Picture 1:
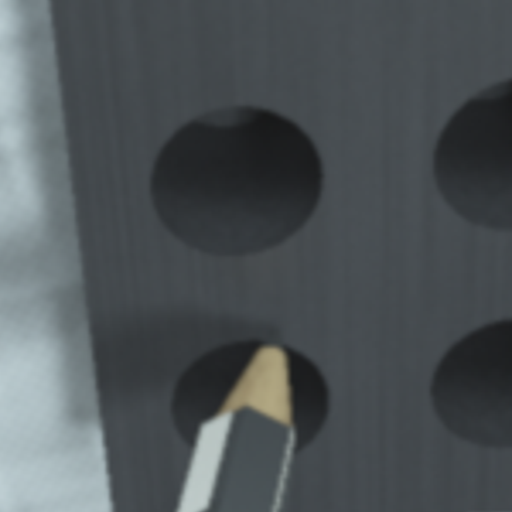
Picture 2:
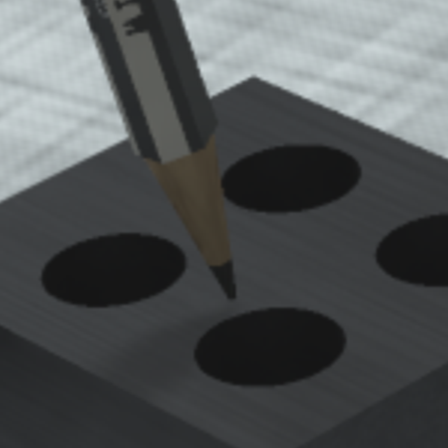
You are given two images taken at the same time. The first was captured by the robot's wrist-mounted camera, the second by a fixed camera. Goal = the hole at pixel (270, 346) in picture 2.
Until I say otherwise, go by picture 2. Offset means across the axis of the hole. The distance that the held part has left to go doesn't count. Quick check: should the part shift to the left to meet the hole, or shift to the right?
It should shift to the right.
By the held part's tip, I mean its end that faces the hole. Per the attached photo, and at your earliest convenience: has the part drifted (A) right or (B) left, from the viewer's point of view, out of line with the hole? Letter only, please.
B
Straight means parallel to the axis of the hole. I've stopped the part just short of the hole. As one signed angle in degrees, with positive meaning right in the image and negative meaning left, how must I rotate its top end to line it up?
10°
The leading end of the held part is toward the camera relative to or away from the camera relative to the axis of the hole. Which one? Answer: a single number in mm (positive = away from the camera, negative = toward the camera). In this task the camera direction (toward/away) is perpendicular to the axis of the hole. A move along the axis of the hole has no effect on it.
9.7
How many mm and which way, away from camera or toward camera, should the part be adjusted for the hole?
9.7 mm toward the camera.
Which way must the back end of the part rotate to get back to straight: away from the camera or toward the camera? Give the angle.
Away from the camera, 2°
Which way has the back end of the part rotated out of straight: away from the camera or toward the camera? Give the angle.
Toward the camera, 2°
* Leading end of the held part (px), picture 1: (277, 332)
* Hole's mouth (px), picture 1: (249, 405)
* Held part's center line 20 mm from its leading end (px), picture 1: (250, 440)
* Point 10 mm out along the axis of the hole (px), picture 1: (253, 463)
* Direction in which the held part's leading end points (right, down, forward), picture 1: [0.27, -0.61, 0.74]
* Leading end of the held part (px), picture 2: (232, 297)
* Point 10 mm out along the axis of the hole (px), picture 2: (260, 267)
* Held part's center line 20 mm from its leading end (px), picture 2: (180, 148)
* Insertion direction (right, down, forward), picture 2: [0.10, 0.90, 0.43]
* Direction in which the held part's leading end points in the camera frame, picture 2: [0.27, 0.84, 0.46]
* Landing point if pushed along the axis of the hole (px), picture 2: (233, 306)
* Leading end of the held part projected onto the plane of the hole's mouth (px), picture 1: (276, 326)
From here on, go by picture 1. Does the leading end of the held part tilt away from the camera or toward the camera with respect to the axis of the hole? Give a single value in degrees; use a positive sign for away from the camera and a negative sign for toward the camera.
5
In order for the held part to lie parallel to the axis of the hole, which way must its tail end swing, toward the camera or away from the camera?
Away
